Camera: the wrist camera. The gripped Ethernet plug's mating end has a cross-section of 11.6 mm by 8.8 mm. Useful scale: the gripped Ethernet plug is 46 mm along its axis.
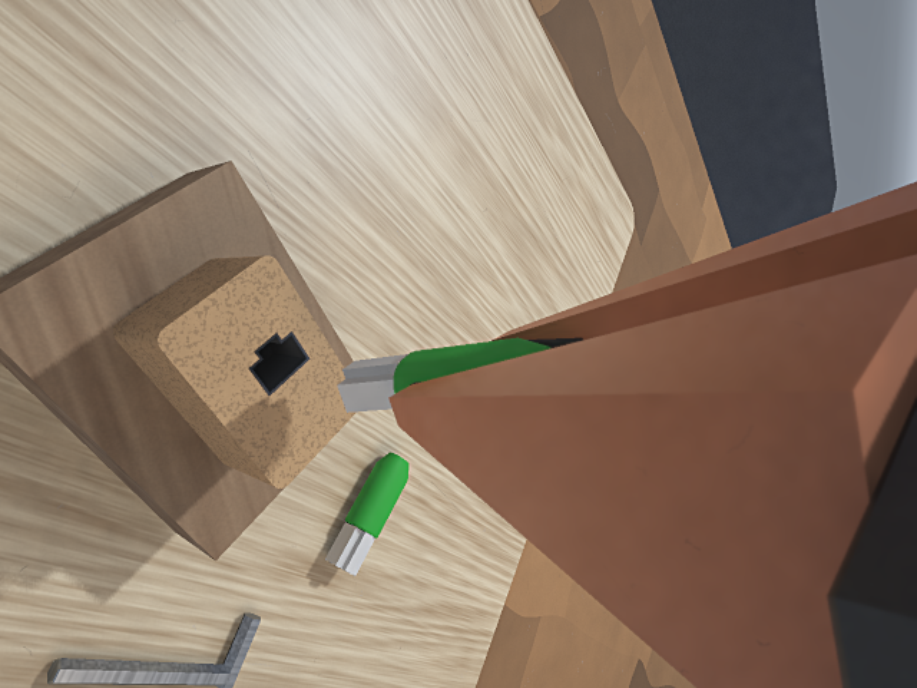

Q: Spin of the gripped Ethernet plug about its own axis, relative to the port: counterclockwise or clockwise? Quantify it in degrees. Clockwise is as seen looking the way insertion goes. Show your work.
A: Across its tip, its midline runs from [349, 369] to [361, 404]
Matched to the port, that would run from [346, 372] to [364, 401]
So it's rolled about 17° clockwise
So: 17 degrees clockwise
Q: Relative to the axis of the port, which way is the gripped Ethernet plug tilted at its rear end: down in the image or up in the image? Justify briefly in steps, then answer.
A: Tip at [355, 387]
10 mm back along its center line: [392, 383]
If it were straight, that would be at [384, 393]
The difference has a component of 10.7 px up in the image
At about 4.66 px/mm, that's 10.7 / 4.66 = 2.3 mm
Its rear end leans asin(2.3 / 10) = 13° that way, so its tip points down in the image
So: up
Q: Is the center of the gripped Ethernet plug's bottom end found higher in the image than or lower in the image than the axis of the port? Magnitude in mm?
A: 2.1 mm lower
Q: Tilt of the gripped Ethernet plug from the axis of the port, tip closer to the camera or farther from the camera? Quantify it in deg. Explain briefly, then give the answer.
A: Tip at [355, 387]
10 mm back along its center line: [392, 383]
If it were straight, that would be at [384, 393]
The difference has a component of 6.7 px farther from the camera
At about 3.43 px/mm, that's 6.7 / 3.43 = 2.0 mm
Its rear end leans asin(2.0 / 10) = 12° that way, so its tip points closer to the camera
So: 12 degrees closer
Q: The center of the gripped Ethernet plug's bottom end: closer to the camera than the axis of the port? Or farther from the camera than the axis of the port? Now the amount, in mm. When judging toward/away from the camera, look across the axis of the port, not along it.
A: 9.3 mm farther
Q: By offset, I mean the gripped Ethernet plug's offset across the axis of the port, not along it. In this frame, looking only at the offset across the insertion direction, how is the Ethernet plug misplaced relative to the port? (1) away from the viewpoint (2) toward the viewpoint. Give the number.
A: 1
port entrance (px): [280, 363]
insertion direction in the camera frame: [-0.75, -0.08, 0.66]
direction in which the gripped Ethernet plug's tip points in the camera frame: [-0.88, 0.11, 0.46]
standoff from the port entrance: 17.2 mm
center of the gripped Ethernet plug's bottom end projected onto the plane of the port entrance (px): [311, 378]
